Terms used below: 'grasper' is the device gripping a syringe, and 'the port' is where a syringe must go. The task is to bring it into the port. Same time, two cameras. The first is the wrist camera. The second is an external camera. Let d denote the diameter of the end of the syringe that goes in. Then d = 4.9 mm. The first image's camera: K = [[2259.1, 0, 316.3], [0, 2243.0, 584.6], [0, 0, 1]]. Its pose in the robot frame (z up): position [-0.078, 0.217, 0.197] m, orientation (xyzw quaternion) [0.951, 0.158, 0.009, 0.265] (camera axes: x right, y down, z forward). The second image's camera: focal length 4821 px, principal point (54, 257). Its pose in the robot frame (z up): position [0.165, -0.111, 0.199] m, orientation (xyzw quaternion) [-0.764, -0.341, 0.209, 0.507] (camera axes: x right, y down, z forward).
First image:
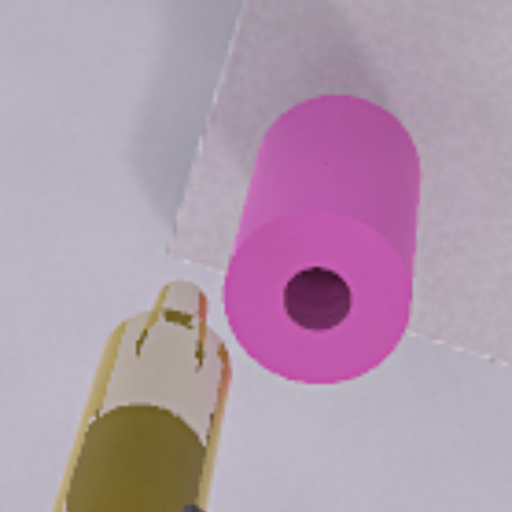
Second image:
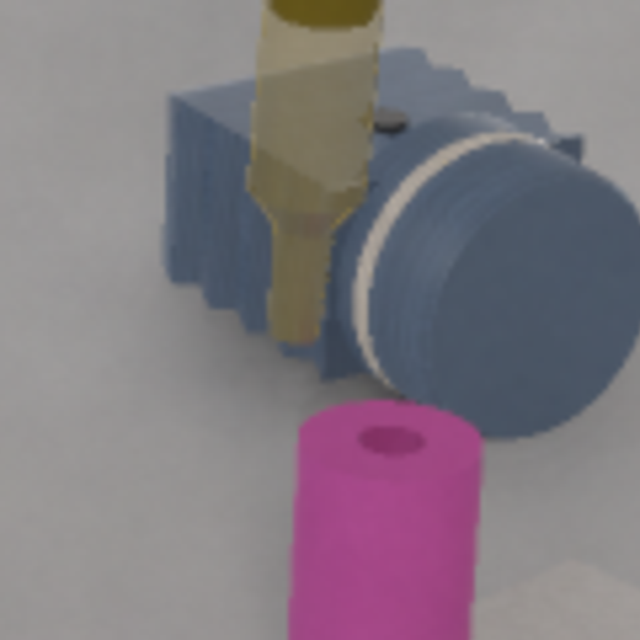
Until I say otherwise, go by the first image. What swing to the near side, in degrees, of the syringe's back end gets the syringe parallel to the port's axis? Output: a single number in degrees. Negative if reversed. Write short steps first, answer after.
If it were straight, the syringe would be seen about 24° from end-on
It's seen about 23° from end-on
Its back end leans 24 - 23 = 1° to the near side, so its tip points to the far side
So: -1
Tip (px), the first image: (181, 304)
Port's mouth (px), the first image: (317, 299)
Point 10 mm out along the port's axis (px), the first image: (308, 352)
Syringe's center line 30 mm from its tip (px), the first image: (138, 479)
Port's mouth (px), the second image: (390, 440)
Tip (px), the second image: (293, 334)
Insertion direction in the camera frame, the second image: [-0.03, 0.92, 0.40]
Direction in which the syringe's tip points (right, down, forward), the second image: [-0.06, 0.92, 0.39]
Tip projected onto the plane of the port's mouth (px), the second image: (290, 403)
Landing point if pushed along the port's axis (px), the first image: (191, 273)
